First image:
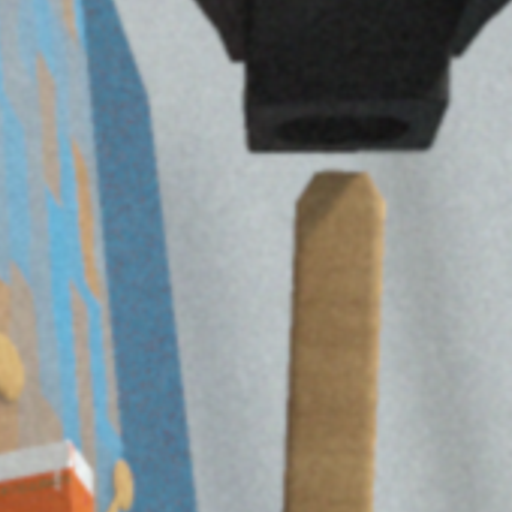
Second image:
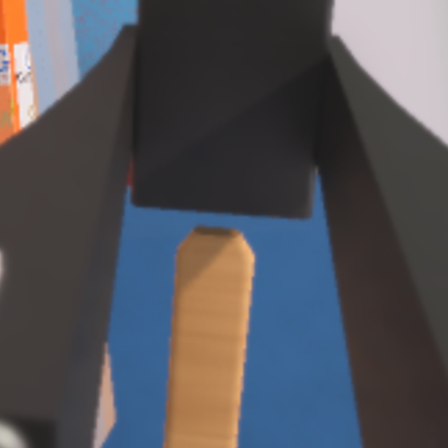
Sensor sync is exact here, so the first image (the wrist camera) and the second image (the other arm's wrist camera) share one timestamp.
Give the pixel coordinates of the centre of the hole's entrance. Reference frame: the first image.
(341, 130)
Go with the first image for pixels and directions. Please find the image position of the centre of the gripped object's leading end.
(341, 173)
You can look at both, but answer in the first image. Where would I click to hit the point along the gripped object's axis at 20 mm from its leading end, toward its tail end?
(335, 320)
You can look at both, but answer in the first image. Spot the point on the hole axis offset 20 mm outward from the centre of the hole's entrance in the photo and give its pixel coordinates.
(337, 274)
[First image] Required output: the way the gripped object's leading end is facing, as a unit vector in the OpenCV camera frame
[0.04, -1.00, 0.02]
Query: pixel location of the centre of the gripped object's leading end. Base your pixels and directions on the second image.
(217, 231)
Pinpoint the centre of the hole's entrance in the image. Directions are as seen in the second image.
(219, 181)
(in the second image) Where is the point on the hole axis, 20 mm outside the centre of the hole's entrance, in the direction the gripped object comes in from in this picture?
(212, 289)
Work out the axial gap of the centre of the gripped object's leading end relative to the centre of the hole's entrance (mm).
7
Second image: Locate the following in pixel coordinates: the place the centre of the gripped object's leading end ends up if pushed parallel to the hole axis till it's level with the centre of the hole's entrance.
(219, 191)
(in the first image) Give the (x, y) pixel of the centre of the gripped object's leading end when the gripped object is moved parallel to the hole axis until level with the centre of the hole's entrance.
(342, 122)
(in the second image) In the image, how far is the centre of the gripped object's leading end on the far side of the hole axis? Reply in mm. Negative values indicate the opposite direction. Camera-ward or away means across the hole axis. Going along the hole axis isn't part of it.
-3
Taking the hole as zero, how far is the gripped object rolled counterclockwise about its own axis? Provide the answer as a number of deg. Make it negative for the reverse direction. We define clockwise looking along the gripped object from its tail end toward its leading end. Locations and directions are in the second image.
0
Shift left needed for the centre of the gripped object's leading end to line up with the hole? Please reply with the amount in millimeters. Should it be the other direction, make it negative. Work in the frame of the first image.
0
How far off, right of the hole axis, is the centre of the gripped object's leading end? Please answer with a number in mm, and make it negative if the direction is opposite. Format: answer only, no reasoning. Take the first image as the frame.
0
